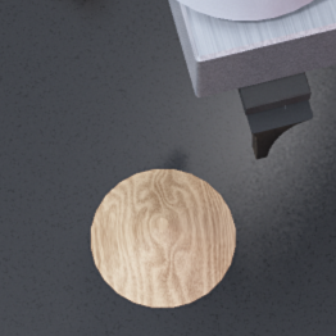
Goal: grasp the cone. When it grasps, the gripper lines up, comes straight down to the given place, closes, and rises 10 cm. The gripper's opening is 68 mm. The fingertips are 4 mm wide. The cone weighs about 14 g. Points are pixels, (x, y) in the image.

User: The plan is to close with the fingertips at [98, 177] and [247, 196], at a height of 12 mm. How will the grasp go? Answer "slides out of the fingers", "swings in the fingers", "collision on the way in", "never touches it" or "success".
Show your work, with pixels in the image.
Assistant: Way in: clear.
Between the pads: nothing. They close 3 mm short of it.
Answer: never touches it
